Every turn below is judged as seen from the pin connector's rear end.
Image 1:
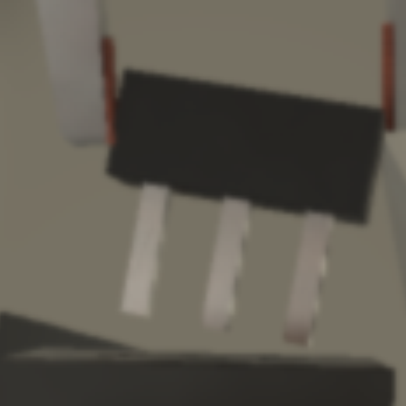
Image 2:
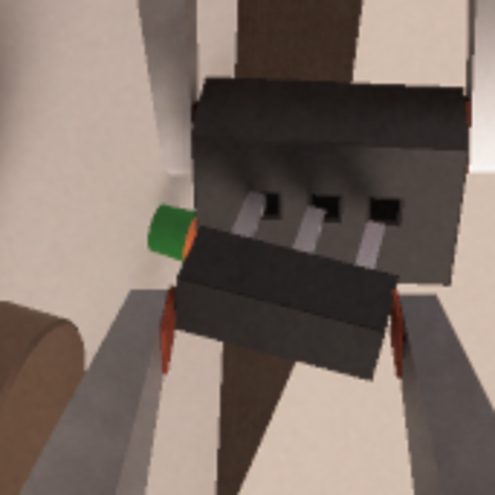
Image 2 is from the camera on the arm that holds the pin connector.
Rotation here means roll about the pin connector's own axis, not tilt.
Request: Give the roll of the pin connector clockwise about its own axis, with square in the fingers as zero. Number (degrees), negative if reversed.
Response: 7
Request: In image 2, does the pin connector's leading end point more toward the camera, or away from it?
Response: Away
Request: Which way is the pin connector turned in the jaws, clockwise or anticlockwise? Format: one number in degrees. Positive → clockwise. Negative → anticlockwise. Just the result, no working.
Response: 7
